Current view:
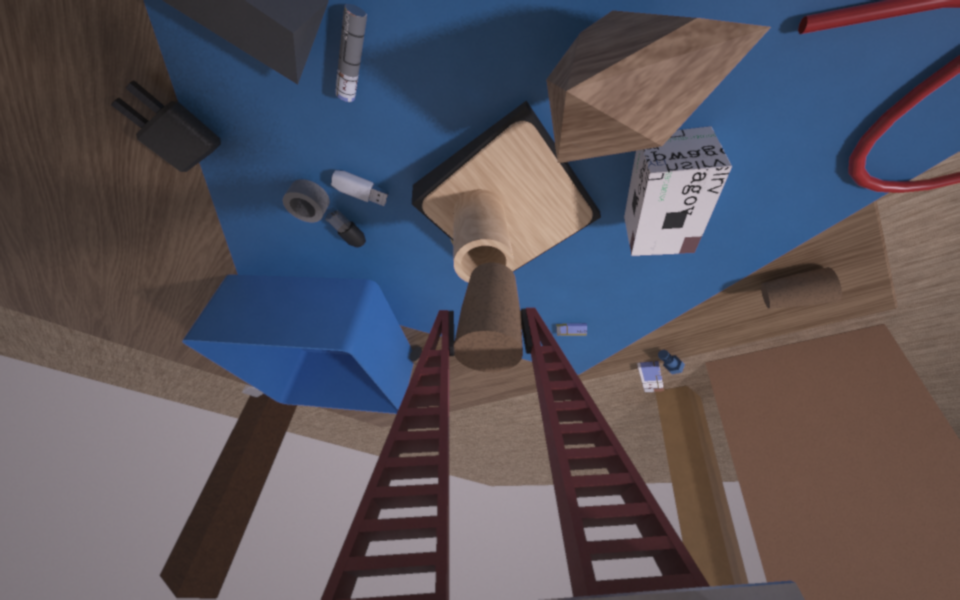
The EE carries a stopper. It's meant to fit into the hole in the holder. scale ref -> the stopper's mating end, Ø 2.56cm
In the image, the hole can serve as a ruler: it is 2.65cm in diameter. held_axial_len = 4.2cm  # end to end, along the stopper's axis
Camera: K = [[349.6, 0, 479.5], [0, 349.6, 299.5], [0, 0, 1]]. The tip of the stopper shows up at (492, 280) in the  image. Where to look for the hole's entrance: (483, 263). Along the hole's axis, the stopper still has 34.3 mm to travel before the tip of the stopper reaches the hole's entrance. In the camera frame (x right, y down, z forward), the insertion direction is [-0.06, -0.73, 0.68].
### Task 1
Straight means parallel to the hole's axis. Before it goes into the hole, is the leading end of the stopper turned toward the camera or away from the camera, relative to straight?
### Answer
away

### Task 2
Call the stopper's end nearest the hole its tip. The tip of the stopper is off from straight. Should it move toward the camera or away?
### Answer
toward

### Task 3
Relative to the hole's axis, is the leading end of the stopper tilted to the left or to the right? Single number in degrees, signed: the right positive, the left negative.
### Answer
7

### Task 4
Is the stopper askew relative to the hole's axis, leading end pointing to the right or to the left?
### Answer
right

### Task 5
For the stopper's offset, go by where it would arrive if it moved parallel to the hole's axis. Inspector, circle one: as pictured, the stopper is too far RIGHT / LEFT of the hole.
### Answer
Right

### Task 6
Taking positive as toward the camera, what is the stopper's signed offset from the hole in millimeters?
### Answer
+19.2 mm

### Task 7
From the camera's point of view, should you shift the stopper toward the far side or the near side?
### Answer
The far side

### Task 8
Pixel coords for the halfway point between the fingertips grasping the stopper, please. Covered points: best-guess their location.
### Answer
(487, 313)

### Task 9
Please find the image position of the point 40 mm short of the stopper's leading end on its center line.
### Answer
(488, 349)

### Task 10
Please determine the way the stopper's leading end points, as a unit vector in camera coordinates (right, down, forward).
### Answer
[0.07, -0.72, 0.70]

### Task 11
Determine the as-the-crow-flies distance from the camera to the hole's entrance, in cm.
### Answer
20.4 cm

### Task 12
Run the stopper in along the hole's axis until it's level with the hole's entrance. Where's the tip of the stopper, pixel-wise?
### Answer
(487, 236)

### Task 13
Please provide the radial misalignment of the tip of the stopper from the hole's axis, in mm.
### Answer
19.5 mm
